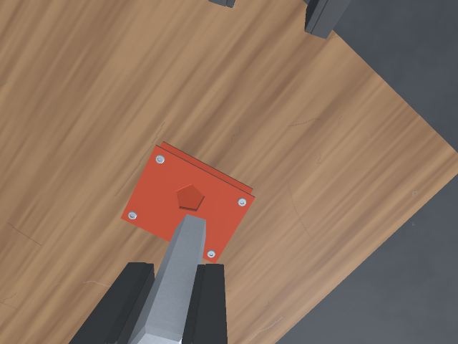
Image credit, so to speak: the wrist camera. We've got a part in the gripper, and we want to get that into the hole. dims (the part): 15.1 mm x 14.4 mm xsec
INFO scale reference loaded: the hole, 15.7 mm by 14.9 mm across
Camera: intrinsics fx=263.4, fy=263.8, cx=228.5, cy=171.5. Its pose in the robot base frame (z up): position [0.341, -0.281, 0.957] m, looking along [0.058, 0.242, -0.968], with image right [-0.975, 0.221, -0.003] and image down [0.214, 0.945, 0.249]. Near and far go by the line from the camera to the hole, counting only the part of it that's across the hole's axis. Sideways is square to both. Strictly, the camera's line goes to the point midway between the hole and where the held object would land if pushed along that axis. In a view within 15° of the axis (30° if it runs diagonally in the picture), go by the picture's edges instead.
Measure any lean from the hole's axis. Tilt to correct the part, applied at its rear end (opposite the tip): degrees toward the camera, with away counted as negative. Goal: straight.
-2°
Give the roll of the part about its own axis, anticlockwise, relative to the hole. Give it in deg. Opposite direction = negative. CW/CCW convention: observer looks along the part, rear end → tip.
+28
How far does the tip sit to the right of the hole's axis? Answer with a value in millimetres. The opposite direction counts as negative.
+6.8
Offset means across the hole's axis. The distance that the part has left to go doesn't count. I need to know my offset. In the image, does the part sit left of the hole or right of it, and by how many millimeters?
Right of it, 6.8 mm
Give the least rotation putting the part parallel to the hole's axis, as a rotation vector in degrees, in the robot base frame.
[-1, 1, 0]
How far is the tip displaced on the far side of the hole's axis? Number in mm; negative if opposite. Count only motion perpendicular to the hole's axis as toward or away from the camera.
+4.3
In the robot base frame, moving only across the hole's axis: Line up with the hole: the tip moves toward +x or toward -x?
+x
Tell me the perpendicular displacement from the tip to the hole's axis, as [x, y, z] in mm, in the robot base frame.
[3.4, -7.3, 0.0]
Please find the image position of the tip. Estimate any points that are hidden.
[192, 227]
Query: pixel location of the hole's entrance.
[189, 198]
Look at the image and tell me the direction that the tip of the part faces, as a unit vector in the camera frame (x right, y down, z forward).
[-0.01, -0.23, 0.97]
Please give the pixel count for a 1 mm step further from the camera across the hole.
1.6
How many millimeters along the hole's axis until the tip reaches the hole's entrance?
23.9 mm
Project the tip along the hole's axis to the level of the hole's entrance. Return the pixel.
[198, 208]
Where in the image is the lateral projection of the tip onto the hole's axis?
[181, 215]
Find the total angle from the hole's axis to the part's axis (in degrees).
2°
